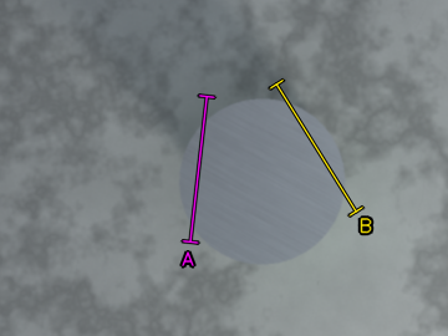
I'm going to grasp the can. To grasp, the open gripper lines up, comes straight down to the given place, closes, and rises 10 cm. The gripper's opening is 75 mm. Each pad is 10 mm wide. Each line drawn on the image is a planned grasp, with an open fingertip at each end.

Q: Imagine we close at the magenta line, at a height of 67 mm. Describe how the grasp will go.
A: It slips out as the fingers close.
